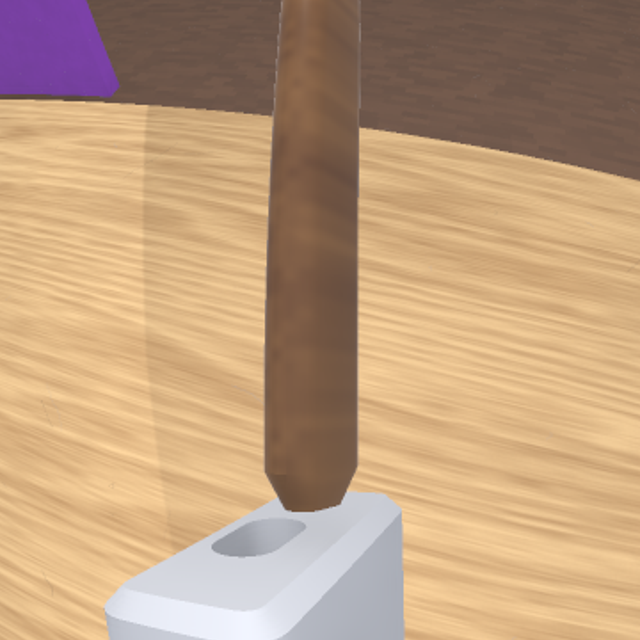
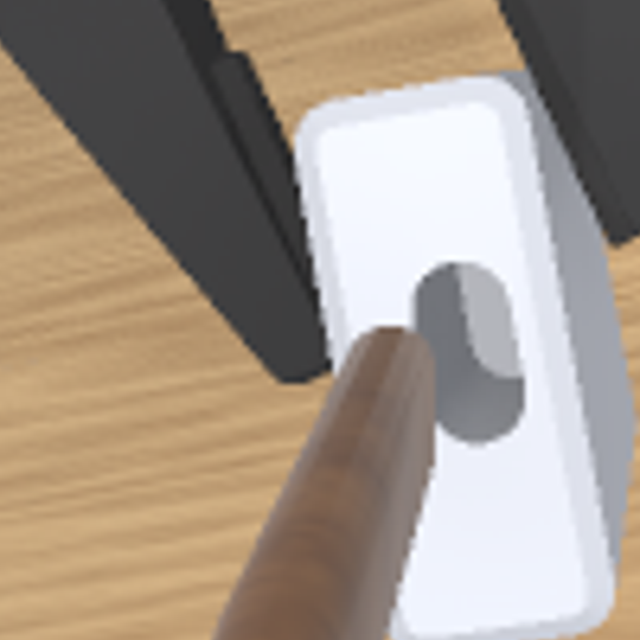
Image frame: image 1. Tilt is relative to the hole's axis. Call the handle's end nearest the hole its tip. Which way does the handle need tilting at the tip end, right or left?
Right
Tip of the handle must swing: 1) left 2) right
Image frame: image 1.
2
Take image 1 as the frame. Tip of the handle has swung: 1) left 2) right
1
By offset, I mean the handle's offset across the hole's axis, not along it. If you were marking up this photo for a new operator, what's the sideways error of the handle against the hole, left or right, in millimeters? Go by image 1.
Right, 6 mm
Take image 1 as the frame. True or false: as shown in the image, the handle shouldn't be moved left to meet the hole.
False
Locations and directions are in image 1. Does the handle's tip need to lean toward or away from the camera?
It needs to lean away from the camera.
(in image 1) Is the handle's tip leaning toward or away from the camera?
It's leaning toward the camera.
